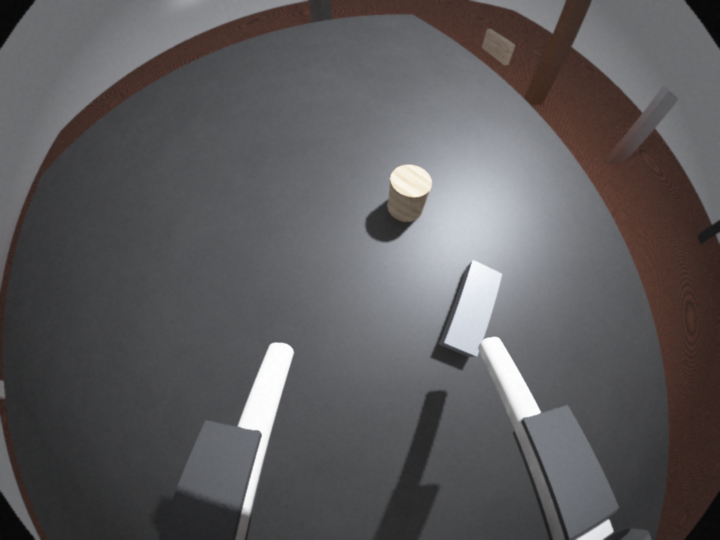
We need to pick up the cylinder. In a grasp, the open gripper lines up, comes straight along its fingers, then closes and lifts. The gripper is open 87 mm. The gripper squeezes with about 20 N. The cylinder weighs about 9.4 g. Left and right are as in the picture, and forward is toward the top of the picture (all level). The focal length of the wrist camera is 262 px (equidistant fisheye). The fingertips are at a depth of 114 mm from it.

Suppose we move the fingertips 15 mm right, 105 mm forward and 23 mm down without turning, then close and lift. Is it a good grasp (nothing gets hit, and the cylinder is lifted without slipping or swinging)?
Yes
